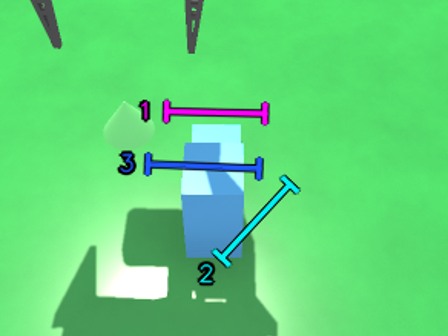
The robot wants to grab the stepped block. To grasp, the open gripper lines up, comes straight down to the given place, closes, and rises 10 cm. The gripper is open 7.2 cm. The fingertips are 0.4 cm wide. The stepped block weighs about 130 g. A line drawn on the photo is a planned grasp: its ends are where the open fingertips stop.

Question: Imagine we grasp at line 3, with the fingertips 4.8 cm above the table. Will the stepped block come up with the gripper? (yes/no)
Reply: yes
